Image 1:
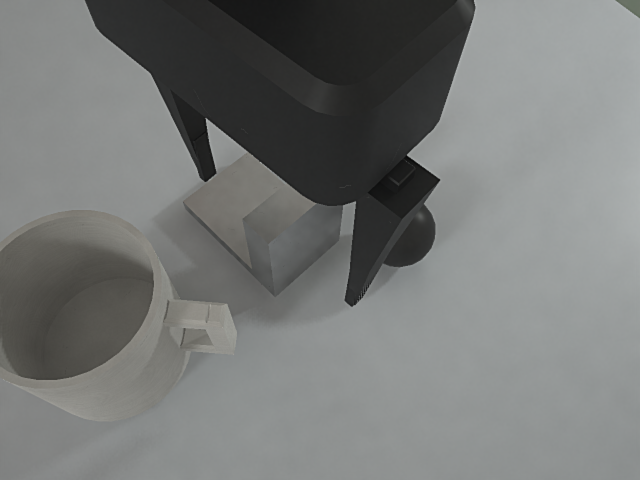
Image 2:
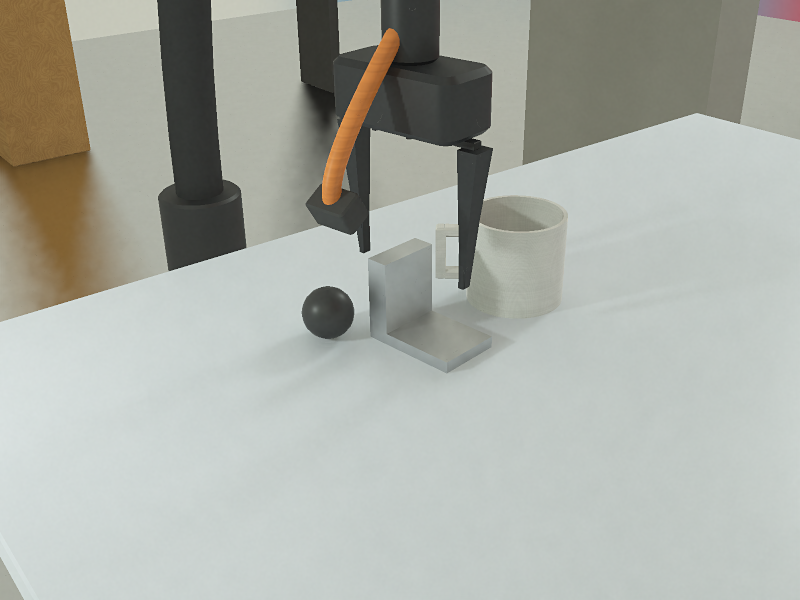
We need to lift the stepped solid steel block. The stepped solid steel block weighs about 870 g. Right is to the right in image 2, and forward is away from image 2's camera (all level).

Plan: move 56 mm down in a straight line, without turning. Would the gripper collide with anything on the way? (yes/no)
yes
